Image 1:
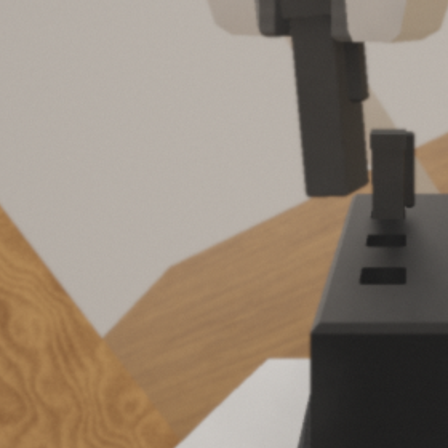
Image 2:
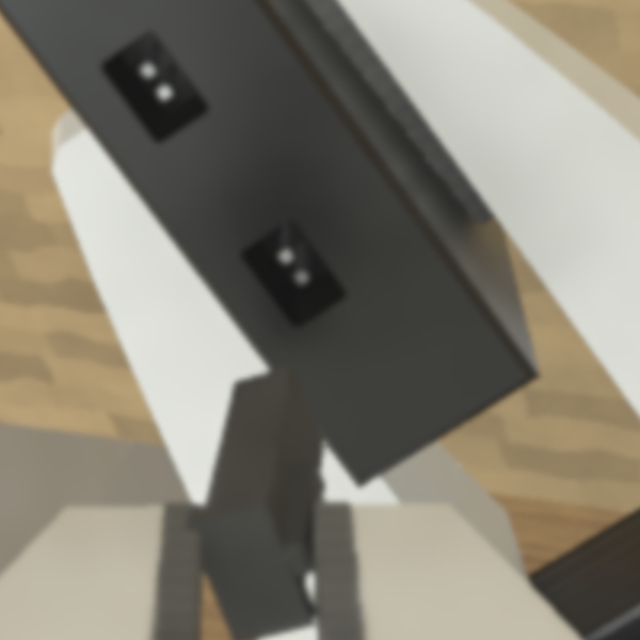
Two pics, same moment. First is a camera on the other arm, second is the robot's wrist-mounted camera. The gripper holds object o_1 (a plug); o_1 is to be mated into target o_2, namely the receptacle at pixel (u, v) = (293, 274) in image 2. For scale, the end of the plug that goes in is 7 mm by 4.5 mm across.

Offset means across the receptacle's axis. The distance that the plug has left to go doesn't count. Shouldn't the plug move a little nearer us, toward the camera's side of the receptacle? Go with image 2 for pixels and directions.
Yes

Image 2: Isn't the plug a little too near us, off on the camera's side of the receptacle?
No

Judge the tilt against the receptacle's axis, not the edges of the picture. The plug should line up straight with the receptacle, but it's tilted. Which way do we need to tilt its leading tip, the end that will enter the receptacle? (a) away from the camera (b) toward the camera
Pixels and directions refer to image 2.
a

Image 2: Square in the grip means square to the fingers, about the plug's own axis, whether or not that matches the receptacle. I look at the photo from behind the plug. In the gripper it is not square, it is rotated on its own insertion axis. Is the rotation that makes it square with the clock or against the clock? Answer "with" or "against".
with

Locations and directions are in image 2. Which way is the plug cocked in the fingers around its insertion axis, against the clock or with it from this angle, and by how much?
Against the clock, 19°

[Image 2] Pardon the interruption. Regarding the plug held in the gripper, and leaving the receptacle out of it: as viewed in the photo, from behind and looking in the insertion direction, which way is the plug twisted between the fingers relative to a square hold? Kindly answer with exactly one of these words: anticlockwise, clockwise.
anticlockwise

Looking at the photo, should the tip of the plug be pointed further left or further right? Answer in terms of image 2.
It should be pointed further left.

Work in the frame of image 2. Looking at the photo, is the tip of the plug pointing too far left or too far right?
It's pointing too far right.

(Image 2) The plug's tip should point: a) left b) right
a

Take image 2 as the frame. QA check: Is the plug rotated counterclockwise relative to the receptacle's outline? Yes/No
No
